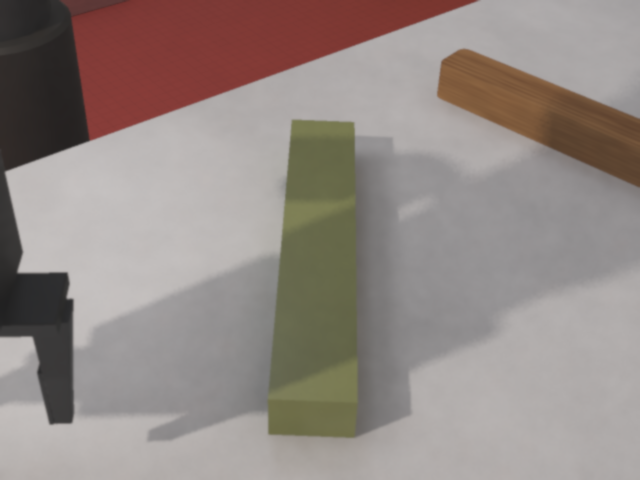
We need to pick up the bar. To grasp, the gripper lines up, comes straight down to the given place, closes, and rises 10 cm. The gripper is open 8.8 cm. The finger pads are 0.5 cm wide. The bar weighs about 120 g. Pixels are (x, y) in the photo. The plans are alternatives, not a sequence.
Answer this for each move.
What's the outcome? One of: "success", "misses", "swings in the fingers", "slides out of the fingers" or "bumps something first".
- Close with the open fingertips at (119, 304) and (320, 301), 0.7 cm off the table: bumps something first
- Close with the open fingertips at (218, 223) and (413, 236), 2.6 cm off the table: misses
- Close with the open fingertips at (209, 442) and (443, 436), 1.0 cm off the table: misses
